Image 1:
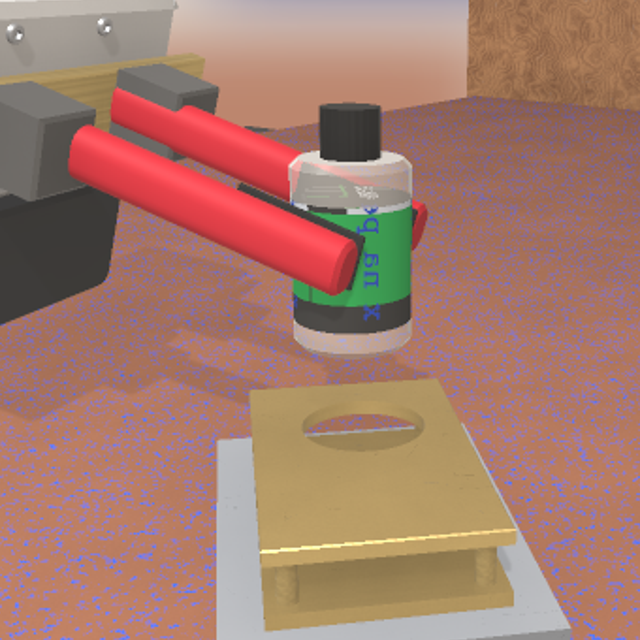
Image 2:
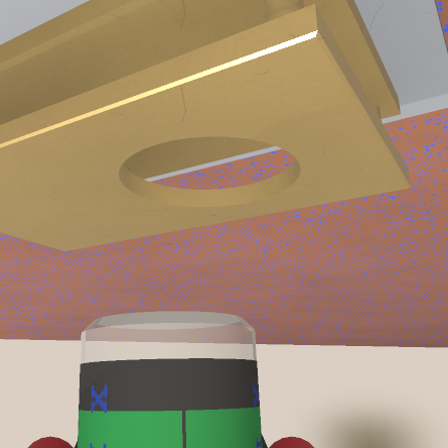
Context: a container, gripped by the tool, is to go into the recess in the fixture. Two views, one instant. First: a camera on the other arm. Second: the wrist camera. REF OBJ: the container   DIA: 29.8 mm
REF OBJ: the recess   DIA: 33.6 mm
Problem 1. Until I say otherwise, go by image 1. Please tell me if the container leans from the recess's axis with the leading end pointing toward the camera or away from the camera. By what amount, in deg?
Toward, 1°

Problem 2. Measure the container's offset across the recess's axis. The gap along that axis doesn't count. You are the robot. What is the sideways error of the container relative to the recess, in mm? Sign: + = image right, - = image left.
-2 mm

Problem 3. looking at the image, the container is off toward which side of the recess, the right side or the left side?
the left side

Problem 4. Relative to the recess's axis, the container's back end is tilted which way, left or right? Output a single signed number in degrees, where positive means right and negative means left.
0

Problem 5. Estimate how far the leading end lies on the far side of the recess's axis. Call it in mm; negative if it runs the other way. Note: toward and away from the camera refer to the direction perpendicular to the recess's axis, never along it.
-7

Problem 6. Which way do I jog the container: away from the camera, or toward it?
away
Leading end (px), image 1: (352, 342)
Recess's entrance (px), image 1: (363, 424)
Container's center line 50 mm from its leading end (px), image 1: (350, 145)
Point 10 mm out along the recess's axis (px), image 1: (362, 390)
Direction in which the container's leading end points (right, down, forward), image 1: [-0.01, 0.94, 0.35]
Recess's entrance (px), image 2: (208, 177)
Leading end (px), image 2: (168, 321)
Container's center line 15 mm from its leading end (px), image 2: (169, 412)
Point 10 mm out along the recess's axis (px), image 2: (209, 228)
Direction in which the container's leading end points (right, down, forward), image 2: [-0.02, -0.96, 0.29]
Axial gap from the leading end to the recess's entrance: 27 mm
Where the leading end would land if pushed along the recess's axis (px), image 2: (168, 179)
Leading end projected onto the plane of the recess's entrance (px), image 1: (354, 436)
